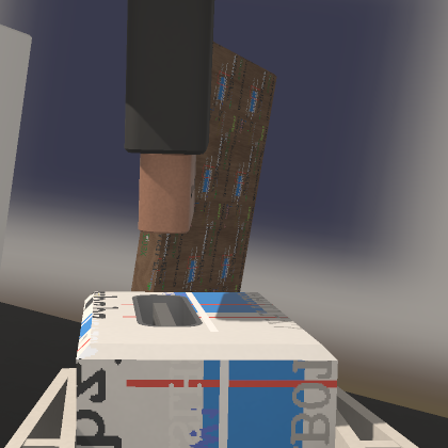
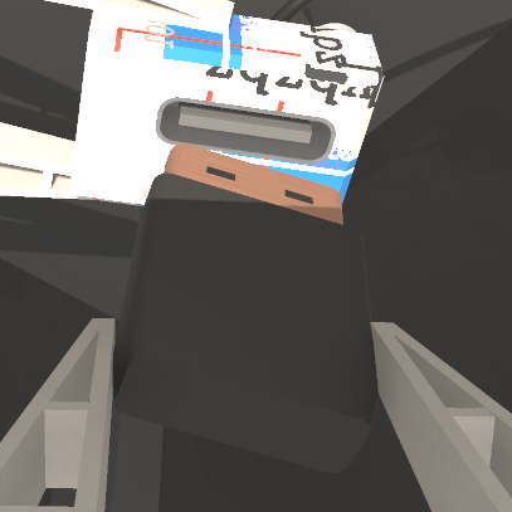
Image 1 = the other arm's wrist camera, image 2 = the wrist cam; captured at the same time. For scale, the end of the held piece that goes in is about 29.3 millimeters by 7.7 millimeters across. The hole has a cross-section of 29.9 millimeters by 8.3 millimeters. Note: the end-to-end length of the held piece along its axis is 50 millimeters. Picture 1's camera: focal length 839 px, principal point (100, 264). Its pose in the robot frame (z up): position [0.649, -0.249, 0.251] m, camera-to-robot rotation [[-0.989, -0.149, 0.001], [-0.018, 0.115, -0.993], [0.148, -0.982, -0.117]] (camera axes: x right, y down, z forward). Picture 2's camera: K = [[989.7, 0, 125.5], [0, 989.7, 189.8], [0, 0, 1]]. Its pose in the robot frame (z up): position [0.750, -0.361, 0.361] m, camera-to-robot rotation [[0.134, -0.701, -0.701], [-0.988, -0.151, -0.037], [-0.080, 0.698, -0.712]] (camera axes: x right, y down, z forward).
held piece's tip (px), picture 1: (168, 220)
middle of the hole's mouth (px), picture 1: (164, 309)
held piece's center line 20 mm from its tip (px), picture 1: (172, 97)
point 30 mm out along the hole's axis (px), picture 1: (166, 126)
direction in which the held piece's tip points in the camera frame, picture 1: [-0.02, 0.98, 0.19]
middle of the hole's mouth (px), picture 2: (245, 131)
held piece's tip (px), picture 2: (252, 183)
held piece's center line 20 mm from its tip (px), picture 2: (248, 262)
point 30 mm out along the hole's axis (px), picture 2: (252, 238)
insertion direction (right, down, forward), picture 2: [0.06, -0.59, 0.81]
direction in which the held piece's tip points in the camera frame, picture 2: [0.13, -0.59, 0.80]
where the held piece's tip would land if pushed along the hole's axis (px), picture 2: (249, 134)
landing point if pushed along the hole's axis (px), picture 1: (167, 308)
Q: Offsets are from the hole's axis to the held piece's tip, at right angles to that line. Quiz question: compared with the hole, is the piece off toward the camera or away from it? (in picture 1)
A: Away from it
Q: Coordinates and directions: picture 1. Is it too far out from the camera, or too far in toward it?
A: Too far out from the camera, 1 mm.
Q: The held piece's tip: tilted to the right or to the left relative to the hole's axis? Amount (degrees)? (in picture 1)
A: left, 1°
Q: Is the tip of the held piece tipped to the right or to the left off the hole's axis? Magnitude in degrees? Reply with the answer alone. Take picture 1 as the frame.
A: left, 1°
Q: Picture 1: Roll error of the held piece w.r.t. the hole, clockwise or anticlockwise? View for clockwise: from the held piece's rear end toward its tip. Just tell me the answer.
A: clockwise
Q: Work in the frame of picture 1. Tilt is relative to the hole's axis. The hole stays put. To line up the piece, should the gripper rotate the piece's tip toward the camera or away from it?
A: Rotate the tip 4° toward the camera.
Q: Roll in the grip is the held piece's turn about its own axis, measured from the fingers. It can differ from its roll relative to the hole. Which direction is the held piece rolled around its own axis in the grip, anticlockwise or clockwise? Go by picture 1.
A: clockwise
